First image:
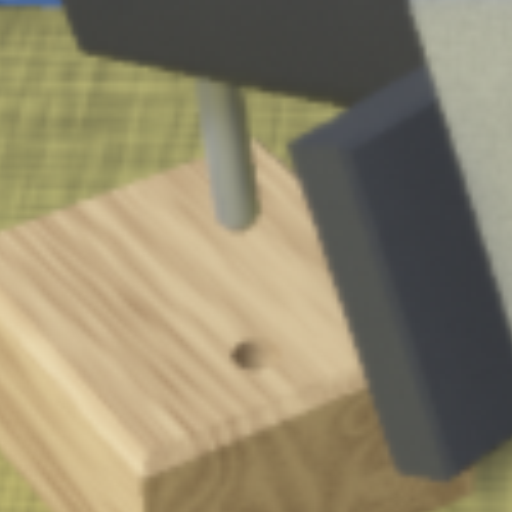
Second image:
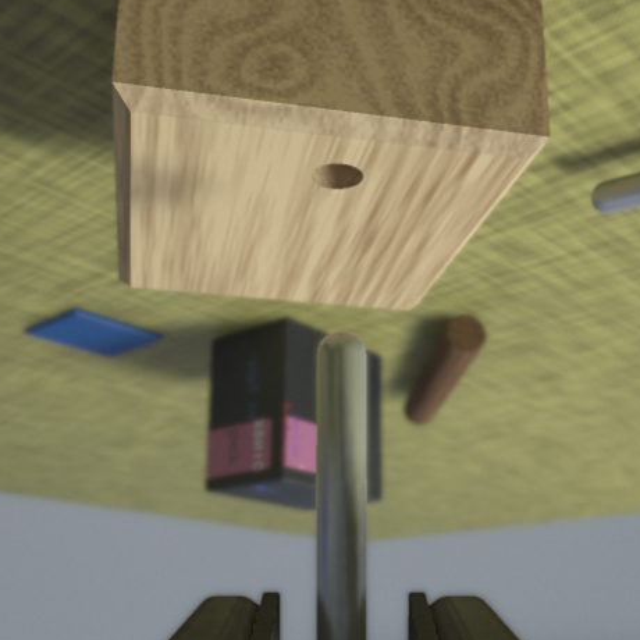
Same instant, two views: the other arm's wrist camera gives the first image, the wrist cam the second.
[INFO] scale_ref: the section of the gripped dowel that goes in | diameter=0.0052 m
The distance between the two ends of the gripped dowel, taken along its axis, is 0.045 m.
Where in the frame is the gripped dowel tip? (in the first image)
(240, 229)
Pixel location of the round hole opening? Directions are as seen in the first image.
(256, 354)
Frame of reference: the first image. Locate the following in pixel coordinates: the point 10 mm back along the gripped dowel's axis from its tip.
(228, 150)
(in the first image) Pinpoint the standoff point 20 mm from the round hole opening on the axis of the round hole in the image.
(249, 213)
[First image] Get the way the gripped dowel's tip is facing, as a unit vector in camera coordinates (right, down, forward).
[0.11, 0.82, 0.56]
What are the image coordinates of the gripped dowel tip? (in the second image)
(341, 331)
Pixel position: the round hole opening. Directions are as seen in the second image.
(337, 176)
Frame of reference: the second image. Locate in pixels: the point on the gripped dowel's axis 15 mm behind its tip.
(341, 474)
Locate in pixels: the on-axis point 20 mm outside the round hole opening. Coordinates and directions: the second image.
(336, 350)
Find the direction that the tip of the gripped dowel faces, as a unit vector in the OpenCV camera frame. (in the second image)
[0.00, -0.99, 0.16]
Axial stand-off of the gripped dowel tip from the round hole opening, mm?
17.6 mm
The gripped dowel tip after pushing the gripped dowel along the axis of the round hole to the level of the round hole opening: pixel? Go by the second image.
(342, 181)
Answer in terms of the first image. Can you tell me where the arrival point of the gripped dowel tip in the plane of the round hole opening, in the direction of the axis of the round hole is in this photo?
(246, 352)
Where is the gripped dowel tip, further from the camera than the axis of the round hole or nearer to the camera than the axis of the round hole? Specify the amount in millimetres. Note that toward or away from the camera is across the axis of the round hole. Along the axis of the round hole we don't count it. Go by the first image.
0.4 mm further
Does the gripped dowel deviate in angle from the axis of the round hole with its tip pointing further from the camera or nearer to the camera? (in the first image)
Nearer
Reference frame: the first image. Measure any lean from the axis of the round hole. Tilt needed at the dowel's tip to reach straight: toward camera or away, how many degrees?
Away, 5.1°
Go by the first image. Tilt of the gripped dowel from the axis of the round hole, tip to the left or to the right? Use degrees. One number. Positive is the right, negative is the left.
4.9
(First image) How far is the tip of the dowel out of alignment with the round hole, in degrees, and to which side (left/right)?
4.9 degrees, right
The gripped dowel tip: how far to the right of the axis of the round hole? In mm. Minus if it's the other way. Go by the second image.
0.6
